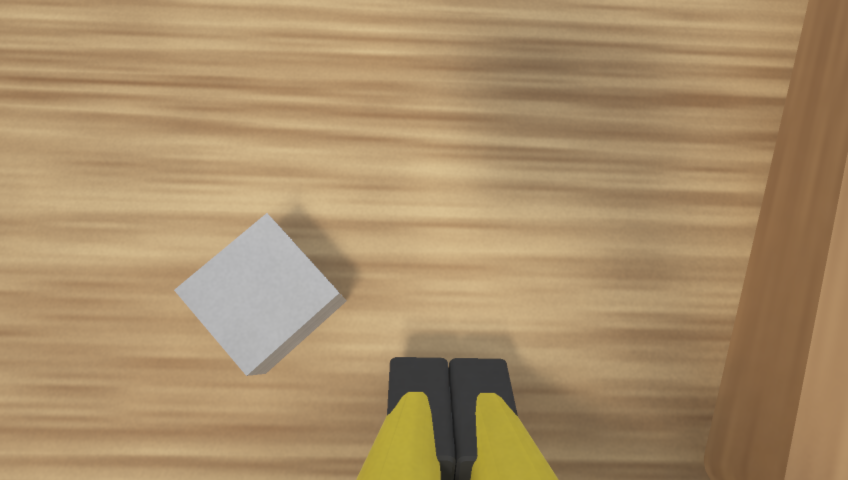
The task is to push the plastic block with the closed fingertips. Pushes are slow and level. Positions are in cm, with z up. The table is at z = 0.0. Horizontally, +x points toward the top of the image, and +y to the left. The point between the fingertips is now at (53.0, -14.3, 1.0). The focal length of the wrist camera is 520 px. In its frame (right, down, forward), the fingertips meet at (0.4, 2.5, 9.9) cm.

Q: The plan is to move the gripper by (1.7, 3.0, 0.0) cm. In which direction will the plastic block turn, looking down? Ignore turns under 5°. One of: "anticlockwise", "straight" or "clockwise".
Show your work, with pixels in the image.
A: The push goes from (447, 374) to (290, 282).
In the image, it goes mostly left.
The center of mass is at (266, 295). Projected to the push's height, it's at (262, 294).
The push's line passes above the center of mass.
Pushing left, above the center of mass, turns it counterclockwise.
Answer: anticlockwise

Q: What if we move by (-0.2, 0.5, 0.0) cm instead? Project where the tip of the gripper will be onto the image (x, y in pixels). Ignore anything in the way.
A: (419, 383)
